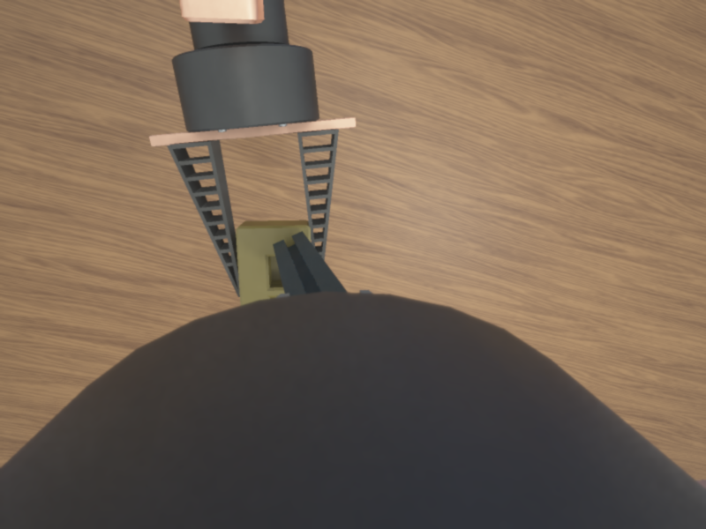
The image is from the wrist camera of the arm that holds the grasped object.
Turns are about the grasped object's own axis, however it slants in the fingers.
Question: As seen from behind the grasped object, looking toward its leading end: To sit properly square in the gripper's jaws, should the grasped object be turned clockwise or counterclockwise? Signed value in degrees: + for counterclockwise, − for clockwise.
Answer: -21
